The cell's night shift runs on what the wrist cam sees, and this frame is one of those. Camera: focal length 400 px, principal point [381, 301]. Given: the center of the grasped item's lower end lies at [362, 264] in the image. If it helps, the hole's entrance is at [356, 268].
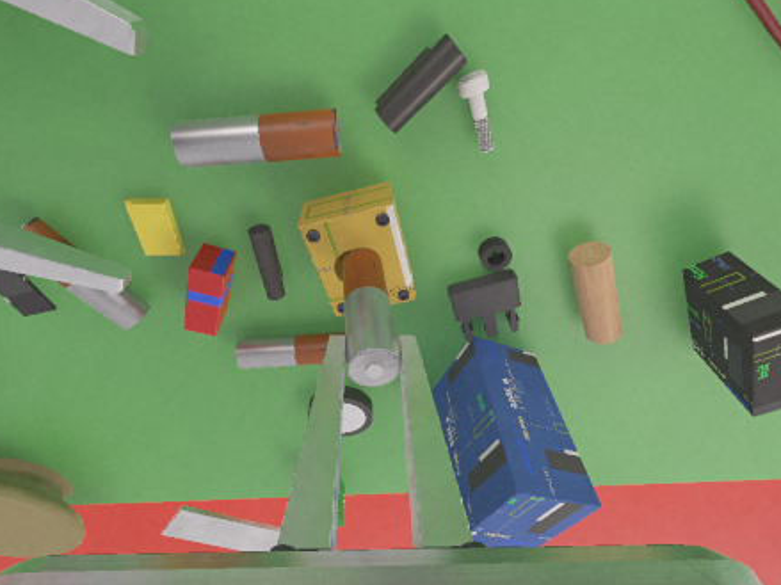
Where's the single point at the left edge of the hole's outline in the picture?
[333, 267]
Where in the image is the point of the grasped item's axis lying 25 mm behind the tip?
[366, 297]
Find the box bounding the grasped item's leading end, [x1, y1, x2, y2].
[342, 247, 382, 280]
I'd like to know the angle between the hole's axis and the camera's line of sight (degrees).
34
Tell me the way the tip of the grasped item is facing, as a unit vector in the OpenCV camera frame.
[-0.10, -0.61, 0.79]
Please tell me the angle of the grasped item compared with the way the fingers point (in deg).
4
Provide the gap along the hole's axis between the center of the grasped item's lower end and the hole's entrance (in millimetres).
1
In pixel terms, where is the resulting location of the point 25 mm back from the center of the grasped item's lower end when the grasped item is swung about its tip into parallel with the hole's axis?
[361, 298]
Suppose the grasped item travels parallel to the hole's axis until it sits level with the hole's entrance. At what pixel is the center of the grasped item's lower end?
[362, 263]
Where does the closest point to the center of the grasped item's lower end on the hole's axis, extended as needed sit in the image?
[356, 270]
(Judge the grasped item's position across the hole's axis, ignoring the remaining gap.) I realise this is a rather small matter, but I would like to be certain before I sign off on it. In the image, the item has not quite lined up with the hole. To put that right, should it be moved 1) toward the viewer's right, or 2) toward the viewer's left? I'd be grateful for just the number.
2
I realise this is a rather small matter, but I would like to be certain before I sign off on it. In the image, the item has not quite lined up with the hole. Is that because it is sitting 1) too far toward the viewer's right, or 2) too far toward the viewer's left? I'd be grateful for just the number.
1
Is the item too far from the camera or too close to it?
Too close to the camera, by 3 mm.
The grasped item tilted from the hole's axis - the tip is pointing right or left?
left
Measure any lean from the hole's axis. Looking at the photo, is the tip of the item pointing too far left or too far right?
It's pointing too far left.
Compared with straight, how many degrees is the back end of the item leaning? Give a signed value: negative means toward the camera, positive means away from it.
-2°
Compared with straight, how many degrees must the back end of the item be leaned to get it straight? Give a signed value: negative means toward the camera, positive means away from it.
+2°
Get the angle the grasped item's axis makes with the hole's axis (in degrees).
4
